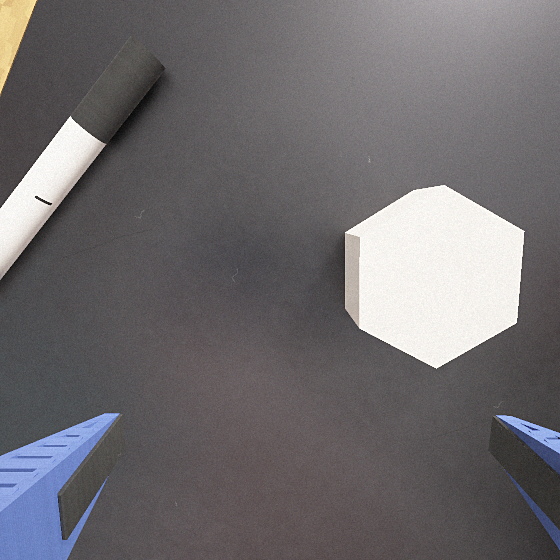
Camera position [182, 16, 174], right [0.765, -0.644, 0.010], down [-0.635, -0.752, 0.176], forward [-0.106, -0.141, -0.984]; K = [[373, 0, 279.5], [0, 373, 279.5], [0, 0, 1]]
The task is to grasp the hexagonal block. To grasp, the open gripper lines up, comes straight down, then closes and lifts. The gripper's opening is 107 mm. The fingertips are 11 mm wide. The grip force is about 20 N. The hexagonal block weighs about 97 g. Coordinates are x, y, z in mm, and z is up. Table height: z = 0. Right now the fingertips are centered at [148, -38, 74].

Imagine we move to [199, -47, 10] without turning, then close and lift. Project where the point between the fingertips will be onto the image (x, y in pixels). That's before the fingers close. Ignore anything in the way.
[394, 297]

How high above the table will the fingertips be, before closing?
10 mm

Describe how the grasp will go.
It's held firmly, and lifts cleanly.
